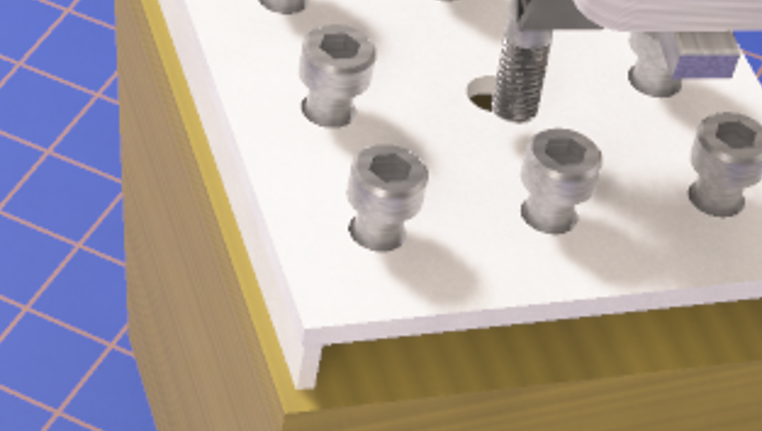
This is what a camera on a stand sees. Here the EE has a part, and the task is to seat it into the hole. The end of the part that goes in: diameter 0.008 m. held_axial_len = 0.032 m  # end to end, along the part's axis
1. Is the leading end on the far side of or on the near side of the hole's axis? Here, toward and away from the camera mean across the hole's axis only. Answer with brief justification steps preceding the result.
Leading end at [514, 110], hole at [493, 94]
Gap along the axis ≈ 4.9 mm
Pushed straight in, it lands at [509, 132]
Its miss has a component of 33.7 px to the near side
Scale that way ≈ 3.87 px/mm
Offset = 33.7 / 3.87 = 8.7 mm
So: near side

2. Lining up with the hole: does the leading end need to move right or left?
left

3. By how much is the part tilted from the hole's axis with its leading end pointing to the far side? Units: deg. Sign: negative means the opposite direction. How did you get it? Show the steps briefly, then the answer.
Leading end at [514, 110]
10 mm back along its center line: [523, 61]
If it were straight, that would be at [525, 66]
The difference has a component of 3.9 px to the far side
At about 3.9 px/mm, that's 3.9 / 3.9 = 1.0 mm
Its rear end leans asin(1.0 / 10) = 6° that way, so its leading end points to the near side
So: -6

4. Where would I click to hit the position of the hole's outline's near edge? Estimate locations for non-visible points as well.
[489, 111]

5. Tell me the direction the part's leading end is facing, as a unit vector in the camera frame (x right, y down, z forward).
[-0.06, 0.79, 0.61]

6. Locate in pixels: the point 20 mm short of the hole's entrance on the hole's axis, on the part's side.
[514, 4]

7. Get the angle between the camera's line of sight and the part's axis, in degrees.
55 deg

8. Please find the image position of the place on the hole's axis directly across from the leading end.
[498, 72]
